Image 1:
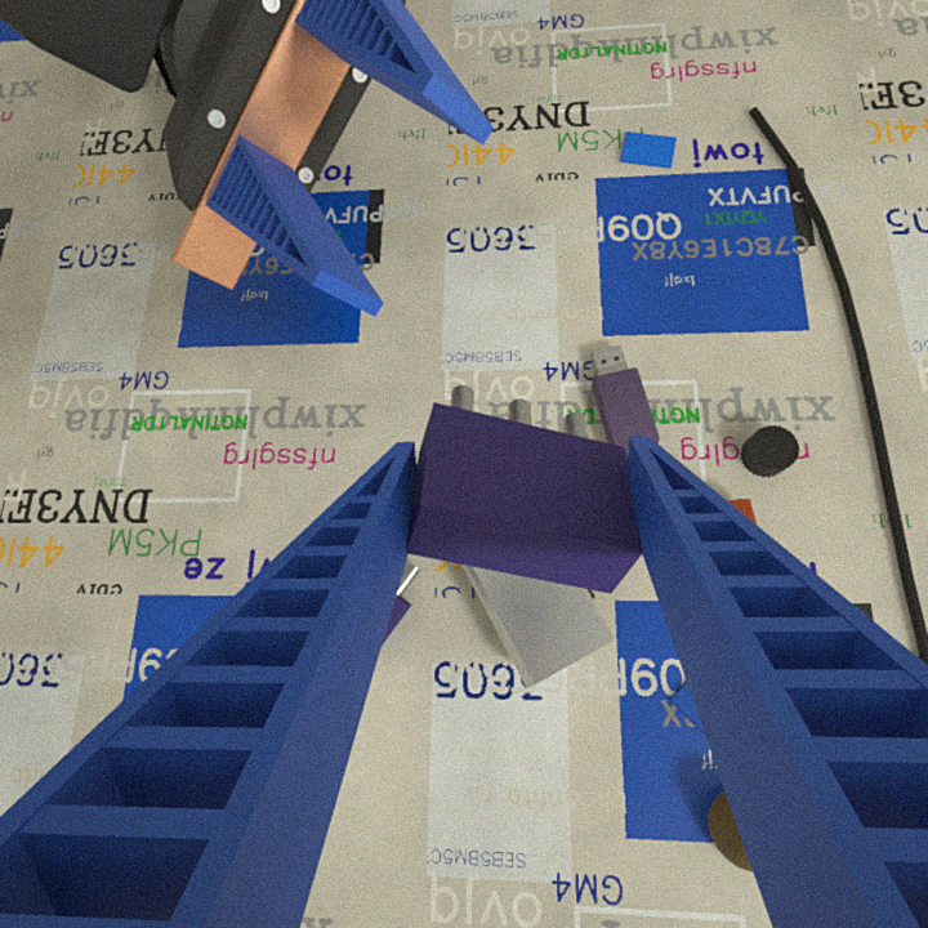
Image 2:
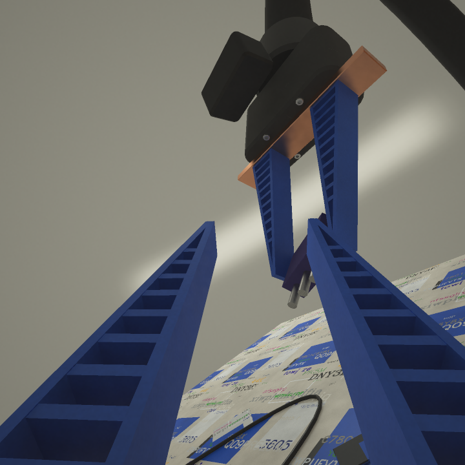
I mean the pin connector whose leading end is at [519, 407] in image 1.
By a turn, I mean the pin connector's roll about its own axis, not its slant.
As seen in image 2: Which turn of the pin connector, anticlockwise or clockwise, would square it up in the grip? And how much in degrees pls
19° clockwise
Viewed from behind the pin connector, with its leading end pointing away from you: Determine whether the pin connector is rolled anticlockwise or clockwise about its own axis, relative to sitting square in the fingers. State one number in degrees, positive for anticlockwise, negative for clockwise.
-19
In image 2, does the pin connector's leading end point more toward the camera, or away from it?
toward
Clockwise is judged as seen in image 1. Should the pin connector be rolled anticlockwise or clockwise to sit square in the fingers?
anticlockwise
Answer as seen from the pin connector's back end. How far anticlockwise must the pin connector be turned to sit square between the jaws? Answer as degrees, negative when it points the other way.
19
